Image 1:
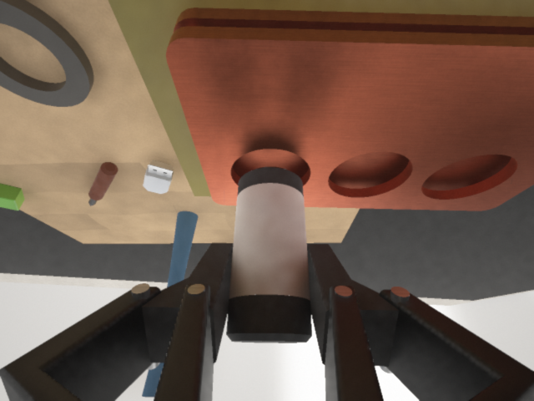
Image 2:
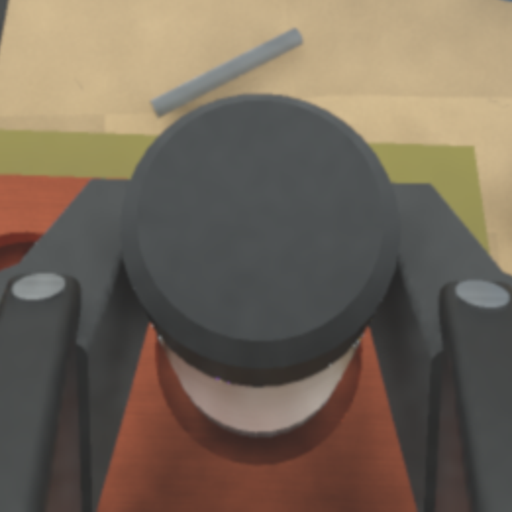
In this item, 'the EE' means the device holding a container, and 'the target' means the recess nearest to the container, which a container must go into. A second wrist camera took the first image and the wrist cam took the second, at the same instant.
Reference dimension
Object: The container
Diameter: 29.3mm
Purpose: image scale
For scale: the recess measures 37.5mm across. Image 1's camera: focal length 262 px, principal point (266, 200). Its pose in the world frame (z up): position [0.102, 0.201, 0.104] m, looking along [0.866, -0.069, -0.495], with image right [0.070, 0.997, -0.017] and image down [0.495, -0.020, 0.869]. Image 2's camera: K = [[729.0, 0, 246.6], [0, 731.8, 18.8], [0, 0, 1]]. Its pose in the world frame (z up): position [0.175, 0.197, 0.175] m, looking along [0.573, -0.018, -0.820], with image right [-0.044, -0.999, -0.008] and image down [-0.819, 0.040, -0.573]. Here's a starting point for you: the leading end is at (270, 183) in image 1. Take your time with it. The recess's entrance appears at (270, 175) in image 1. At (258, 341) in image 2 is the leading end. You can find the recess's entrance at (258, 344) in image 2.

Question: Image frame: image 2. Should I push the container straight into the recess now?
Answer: Yes. It's lined up and straight, so slide it straight in.
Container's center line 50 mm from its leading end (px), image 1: (269, 297)
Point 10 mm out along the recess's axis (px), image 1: (270, 193)
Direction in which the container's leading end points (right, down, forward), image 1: [0.01, -0.87, 0.49]
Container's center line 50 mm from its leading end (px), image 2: (259, 252)
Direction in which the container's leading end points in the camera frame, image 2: [0.01, 0.57, 0.82]
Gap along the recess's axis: 5 mm
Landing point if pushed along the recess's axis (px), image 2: (258, 347)
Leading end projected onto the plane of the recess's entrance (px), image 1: (270, 174)
